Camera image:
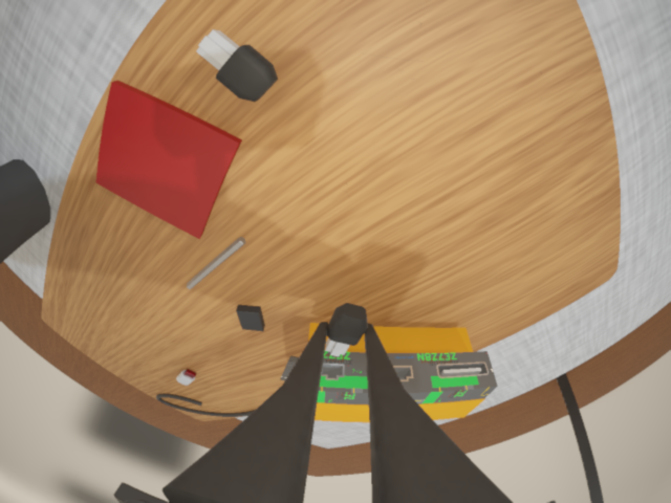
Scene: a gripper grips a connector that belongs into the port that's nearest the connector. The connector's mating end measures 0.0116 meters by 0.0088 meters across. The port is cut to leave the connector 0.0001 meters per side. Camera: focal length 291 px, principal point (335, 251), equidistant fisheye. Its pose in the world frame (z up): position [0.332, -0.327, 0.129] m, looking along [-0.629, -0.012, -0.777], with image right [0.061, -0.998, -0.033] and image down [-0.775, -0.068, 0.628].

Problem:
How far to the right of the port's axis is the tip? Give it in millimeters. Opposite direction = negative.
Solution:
0.0
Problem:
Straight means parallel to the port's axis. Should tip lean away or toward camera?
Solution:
away
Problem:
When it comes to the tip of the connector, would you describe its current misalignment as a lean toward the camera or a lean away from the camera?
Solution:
Toward
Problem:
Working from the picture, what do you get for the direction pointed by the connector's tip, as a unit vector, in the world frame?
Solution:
[-0.97, 0.24, 0.07]
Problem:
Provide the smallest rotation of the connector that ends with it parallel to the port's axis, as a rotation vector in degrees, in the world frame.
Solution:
[0, -4, 14]
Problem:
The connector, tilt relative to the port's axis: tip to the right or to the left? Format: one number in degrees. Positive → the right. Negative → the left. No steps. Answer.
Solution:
-13
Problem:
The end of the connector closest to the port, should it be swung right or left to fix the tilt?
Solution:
It should be swung right.
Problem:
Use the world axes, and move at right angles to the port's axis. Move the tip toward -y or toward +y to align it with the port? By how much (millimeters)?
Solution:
0.9 mm +y
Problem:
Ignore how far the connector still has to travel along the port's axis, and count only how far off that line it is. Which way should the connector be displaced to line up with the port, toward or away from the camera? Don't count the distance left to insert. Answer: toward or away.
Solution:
toward
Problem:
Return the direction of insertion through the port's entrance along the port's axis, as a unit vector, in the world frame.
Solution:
[-1.00, 0.00, 0.00]
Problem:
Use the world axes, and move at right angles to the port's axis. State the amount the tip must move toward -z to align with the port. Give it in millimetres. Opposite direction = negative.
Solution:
-13.3
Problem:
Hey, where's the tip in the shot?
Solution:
(335, 348)
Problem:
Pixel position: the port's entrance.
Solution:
(332, 370)
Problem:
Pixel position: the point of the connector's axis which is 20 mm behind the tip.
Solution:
(345, 328)
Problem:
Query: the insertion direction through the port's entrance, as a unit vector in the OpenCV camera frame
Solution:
[-0.06, 0.78, 0.63]
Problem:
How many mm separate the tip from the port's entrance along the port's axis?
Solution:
2.9 mm
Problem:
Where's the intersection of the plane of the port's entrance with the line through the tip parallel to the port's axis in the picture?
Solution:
(334, 351)
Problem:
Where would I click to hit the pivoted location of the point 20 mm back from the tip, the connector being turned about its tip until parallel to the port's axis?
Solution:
(337, 329)
